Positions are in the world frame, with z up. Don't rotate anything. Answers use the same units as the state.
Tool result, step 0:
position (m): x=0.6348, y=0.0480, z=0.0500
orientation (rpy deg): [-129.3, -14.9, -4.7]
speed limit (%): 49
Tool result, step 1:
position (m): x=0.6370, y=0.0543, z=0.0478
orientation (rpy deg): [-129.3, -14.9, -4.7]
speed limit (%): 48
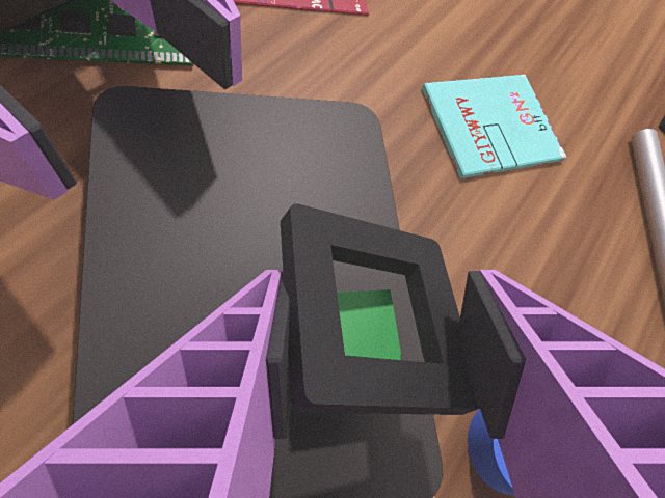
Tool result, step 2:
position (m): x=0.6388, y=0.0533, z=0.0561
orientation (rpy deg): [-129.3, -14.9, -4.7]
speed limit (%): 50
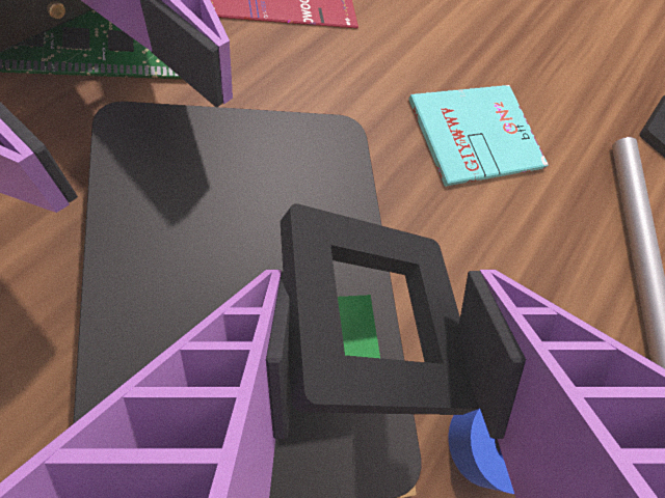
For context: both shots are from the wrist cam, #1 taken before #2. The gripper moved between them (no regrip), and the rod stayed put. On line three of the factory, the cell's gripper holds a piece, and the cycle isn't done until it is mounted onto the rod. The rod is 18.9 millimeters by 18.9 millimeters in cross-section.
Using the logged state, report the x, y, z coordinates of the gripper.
x=0.6388, y=0.0533, z=0.0561
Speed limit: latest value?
50%
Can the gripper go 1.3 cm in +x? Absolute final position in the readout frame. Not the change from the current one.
x=0.6518, y=0.0533, z=0.0561
